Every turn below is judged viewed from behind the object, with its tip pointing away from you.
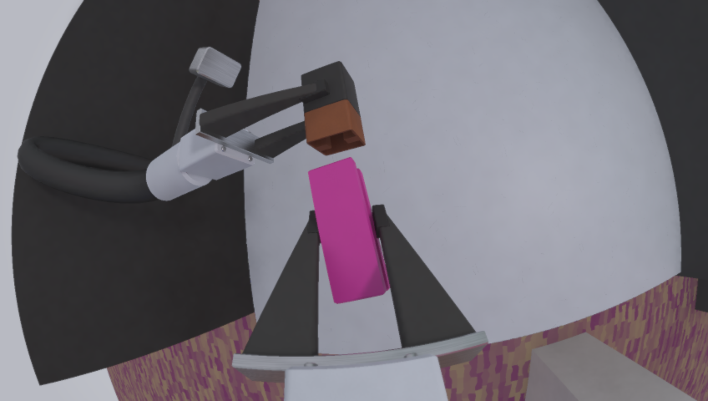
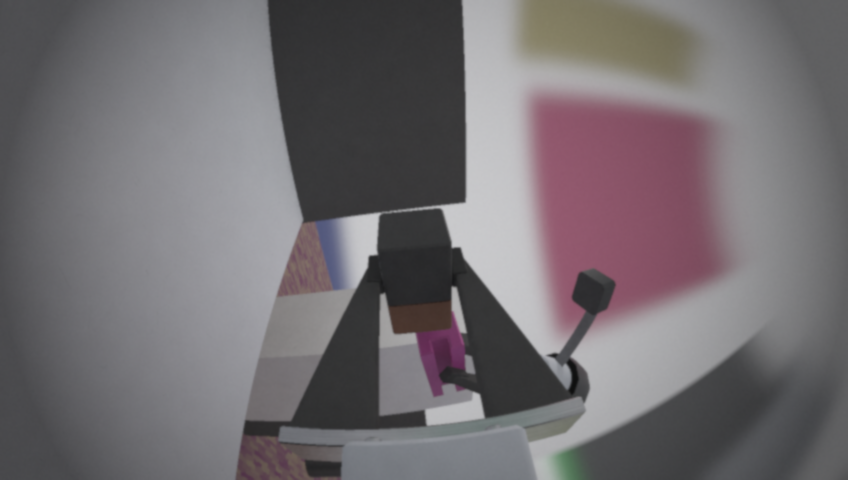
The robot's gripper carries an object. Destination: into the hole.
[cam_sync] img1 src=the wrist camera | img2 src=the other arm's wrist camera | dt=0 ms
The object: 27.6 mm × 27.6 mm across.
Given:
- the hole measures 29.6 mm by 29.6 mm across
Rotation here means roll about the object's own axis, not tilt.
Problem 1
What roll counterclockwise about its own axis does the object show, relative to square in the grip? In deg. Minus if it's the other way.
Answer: 15
